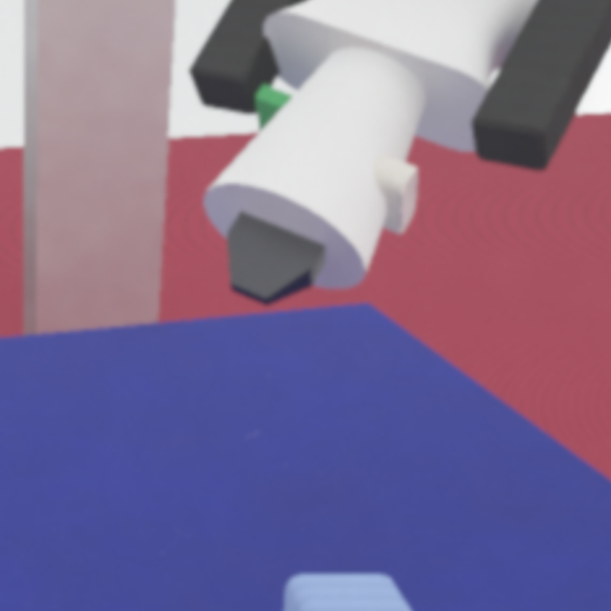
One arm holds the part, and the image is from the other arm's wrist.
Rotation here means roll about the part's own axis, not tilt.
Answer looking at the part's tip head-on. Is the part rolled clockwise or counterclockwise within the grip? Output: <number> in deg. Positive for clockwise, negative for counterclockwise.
11.9
